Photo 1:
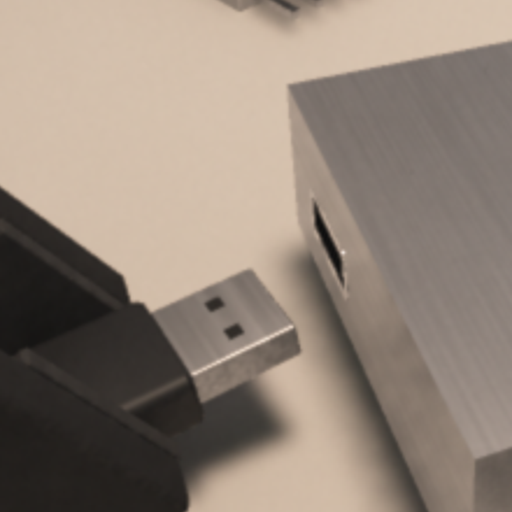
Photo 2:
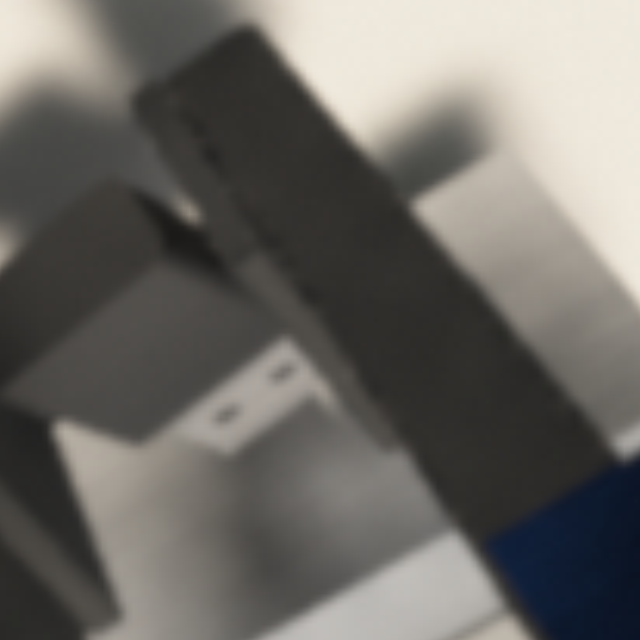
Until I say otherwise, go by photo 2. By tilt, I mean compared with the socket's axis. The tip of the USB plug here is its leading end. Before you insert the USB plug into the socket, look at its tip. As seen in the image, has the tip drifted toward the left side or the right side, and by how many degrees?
The right side, 11 degrees

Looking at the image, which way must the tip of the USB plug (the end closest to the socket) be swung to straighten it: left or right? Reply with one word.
left

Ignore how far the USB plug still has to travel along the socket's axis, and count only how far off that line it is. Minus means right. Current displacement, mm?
8 mm

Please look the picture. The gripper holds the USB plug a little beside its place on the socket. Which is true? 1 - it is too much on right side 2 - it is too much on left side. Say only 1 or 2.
2

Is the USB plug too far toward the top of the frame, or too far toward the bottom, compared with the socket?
Too far toward the bottom

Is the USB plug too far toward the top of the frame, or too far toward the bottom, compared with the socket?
Too far toward the bottom
